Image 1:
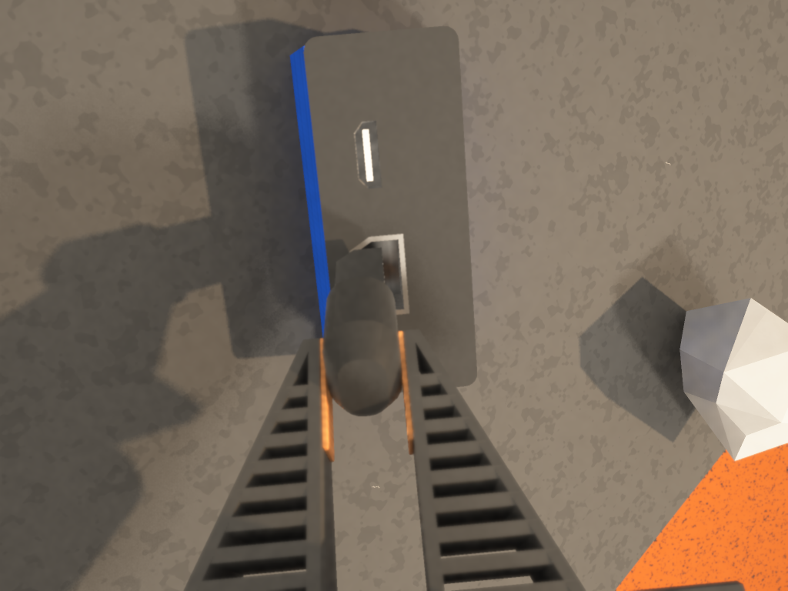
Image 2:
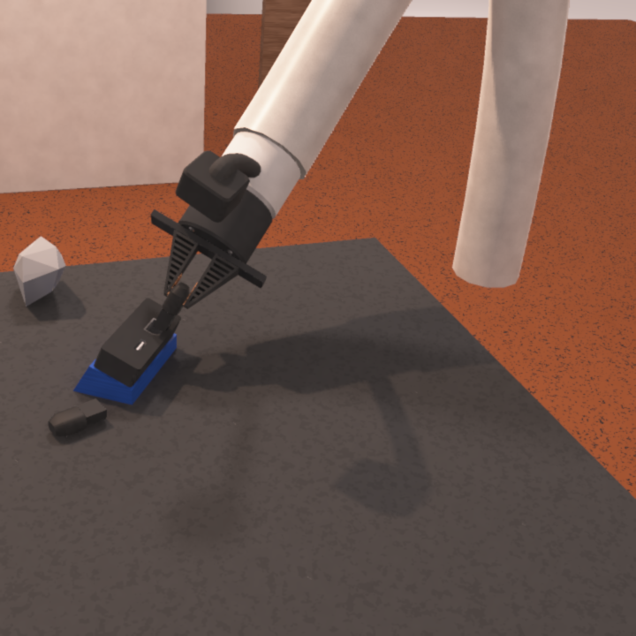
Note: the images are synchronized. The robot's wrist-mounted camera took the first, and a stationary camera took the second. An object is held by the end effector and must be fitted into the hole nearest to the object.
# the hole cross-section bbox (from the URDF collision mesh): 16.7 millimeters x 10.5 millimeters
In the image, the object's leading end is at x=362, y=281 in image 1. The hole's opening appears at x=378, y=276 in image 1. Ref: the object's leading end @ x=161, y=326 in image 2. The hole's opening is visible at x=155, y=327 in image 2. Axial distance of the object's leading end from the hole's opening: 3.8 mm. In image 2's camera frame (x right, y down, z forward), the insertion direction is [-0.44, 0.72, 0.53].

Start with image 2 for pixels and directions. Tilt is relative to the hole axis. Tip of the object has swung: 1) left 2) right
1
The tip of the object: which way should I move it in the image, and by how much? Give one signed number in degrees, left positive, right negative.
-3°
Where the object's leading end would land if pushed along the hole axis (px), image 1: x=362, y=278
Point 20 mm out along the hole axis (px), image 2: x=164, y=309
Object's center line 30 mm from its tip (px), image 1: x=363, y=358
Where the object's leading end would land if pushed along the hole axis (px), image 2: x=159, y=330
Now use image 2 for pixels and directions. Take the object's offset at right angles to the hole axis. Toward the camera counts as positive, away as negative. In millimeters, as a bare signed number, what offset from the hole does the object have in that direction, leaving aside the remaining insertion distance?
0.6
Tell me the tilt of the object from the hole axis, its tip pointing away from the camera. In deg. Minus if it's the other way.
-16
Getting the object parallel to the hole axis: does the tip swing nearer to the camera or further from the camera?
Further
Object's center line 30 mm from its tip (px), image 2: x=178, y=295
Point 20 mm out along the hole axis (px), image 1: x=380, y=296
